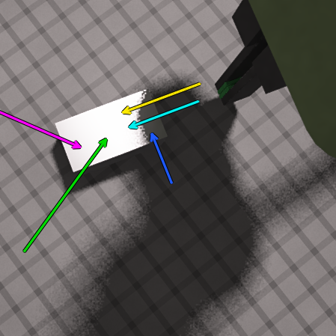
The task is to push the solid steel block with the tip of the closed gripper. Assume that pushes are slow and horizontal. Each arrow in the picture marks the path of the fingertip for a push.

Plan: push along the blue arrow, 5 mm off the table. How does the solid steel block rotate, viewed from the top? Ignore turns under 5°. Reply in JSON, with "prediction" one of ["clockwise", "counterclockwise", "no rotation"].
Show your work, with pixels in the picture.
The push goes from (171, 182) to (151, 134).
In the picture, it goes mostly up.
The center of mass is at (110, 134).
The push's line passes right of the center of mass.
Pushing up, right of the center of mass, turns it counterclockwise.
Answer: {"prediction": "counterclockwise"}
